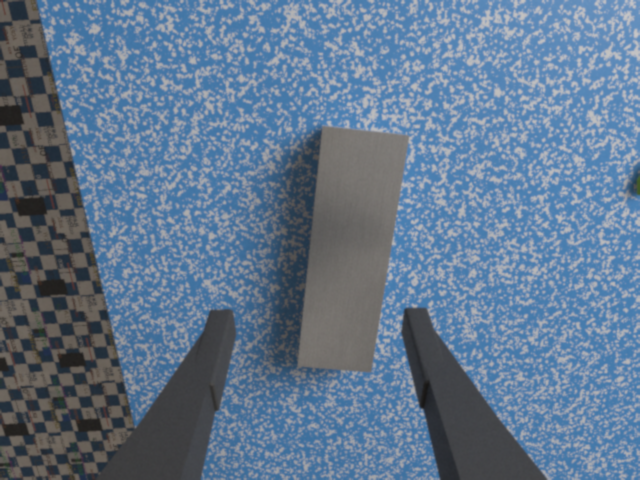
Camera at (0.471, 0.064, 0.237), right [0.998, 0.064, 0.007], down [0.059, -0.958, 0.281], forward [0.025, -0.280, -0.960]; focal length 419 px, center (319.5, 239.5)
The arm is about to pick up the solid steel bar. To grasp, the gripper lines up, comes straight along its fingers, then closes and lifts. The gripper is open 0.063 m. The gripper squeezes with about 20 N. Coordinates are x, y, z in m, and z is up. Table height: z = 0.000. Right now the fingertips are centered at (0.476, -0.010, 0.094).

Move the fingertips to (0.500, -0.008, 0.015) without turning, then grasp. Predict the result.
It's held firmly, and lifts cleanly.
